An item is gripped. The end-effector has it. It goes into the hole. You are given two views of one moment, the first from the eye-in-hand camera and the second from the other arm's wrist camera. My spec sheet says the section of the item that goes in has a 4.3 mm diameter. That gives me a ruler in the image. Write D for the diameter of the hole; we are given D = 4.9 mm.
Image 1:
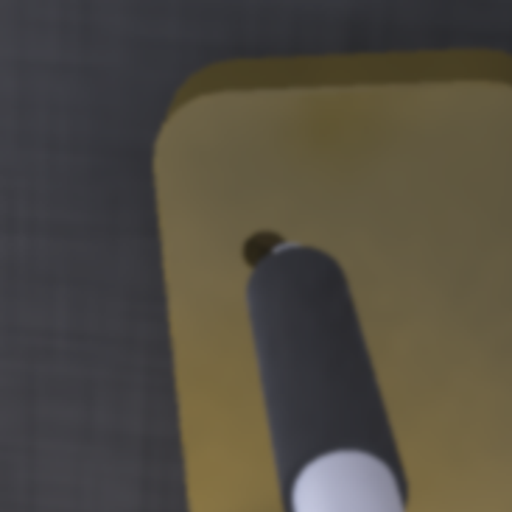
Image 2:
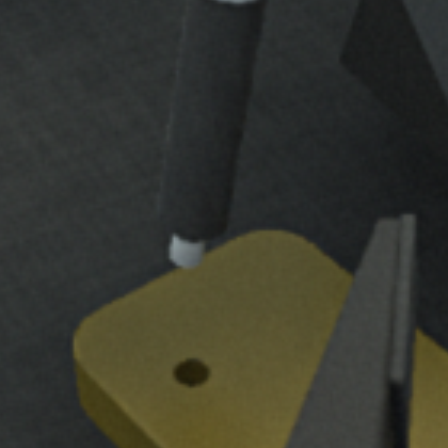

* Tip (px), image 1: (290, 262)
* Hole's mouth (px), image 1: (266, 252)
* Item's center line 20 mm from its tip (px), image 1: (314, 363)
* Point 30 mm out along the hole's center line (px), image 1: (237, 399)
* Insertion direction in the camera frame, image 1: [0.17, -0.43, 0.89]
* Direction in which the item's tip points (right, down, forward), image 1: [-0.01, -0.41, 0.91]
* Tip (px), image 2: (186, 257)
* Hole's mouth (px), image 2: (192, 372)
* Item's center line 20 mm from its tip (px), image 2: (206, 129)
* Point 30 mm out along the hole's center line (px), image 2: (187, 203)
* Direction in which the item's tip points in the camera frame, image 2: [-0.22, 0.88, 0.42]
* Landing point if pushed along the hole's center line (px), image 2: (188, 335)
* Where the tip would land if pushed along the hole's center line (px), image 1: (300, 200)
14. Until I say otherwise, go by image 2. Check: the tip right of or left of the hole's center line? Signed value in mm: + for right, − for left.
-0.2
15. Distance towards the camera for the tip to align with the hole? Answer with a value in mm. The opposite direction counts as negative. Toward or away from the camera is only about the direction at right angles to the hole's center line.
7.0
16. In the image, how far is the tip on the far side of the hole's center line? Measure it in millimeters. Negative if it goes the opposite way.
7.0
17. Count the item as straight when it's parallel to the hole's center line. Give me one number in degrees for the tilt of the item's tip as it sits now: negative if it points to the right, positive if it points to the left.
+8.0°
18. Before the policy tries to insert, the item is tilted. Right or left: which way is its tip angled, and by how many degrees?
Left, 8.0 degrees
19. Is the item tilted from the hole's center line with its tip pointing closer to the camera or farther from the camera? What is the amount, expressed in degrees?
6.0° closer
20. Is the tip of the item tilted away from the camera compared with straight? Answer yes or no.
no
